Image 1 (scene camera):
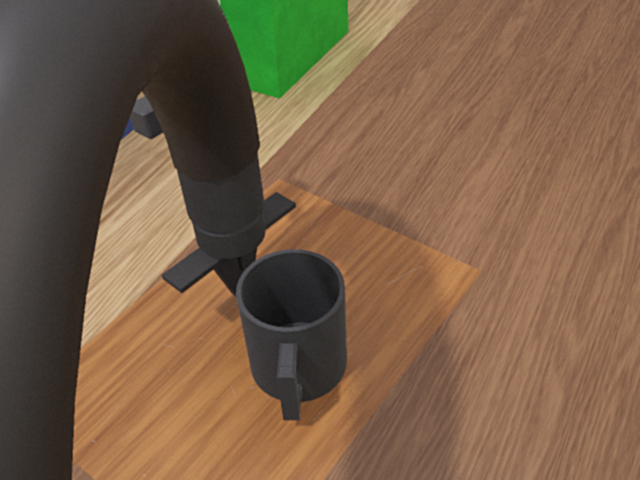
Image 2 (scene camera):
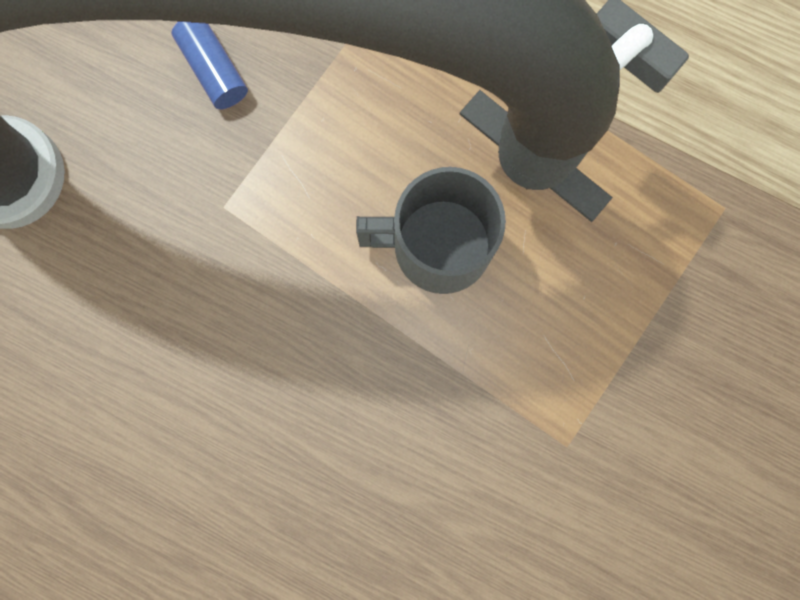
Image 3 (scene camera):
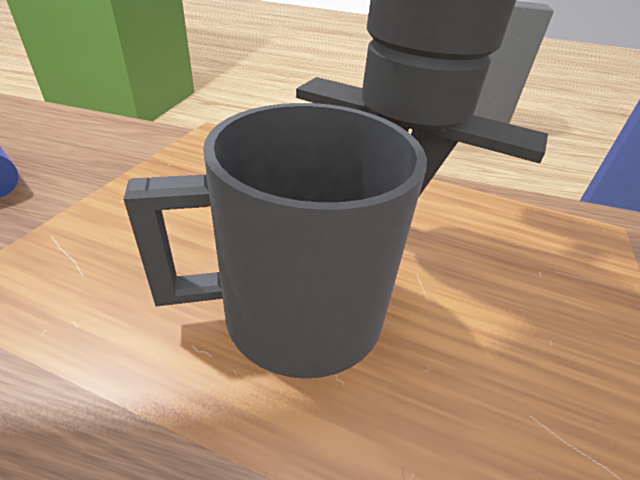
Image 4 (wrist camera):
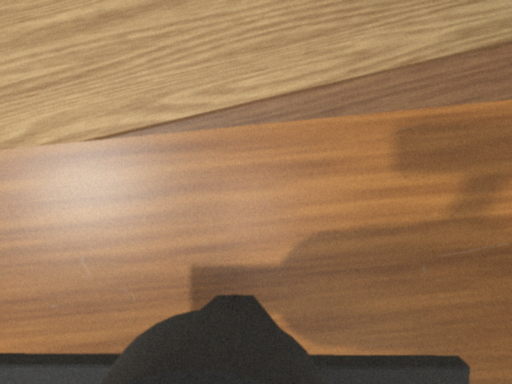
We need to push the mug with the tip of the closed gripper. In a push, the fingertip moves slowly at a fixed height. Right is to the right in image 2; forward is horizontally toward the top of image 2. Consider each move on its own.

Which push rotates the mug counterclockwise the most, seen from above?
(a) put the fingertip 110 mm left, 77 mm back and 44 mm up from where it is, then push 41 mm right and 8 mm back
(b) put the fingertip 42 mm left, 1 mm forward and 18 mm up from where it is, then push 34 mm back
(a)
